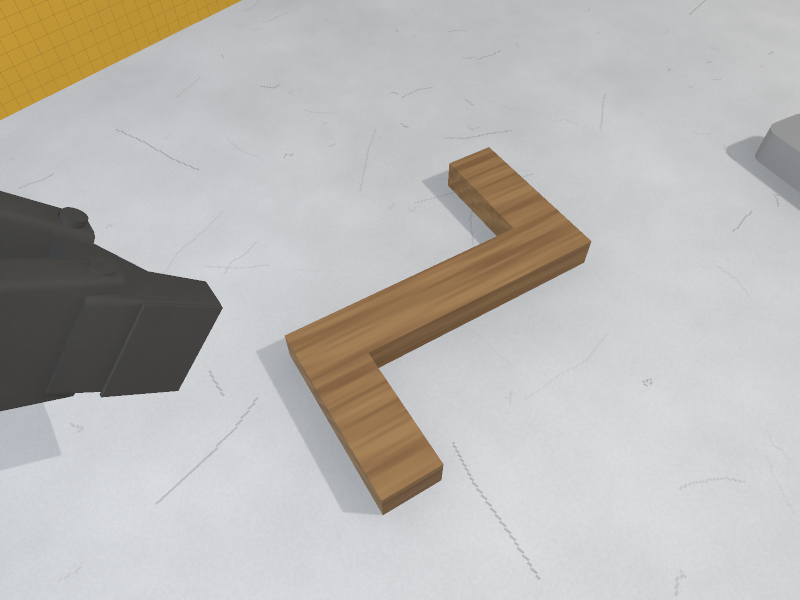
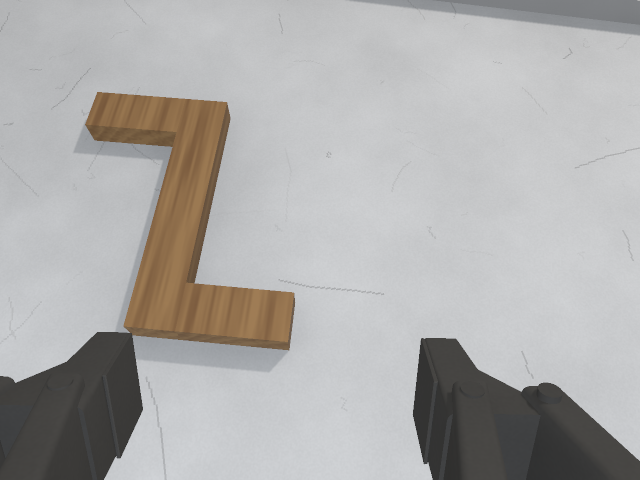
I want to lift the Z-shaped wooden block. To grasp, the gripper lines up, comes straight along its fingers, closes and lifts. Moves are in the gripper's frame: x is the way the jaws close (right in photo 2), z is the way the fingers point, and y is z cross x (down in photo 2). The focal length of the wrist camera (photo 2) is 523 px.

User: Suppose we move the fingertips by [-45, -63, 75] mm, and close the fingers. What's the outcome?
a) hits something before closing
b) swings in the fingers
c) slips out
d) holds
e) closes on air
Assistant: e

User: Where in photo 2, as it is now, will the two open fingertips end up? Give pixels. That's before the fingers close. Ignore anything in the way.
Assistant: [54, 71] and [260, 74]

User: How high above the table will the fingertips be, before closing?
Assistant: 50 mm

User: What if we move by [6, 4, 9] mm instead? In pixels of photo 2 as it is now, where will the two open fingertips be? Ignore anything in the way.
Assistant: [174, 364] and [433, 369]

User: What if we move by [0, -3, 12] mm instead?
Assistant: [152, 335] and [409, 339]

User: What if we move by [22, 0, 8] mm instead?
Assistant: [232, 354] and [496, 359]

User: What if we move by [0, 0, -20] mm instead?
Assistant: [106, 432] and [432, 438]

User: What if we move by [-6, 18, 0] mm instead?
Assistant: [122, 427] and [387, 432]
